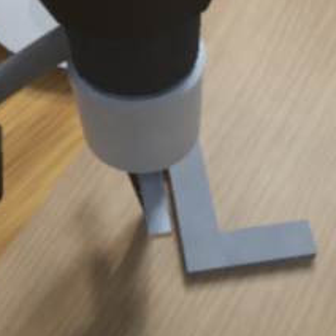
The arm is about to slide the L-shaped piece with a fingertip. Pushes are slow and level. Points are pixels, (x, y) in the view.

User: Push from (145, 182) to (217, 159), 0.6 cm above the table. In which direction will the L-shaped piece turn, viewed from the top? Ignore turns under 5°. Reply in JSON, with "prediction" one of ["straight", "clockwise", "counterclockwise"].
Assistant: {"prediction": "clockwise"}

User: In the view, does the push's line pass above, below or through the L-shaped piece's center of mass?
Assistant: Above it
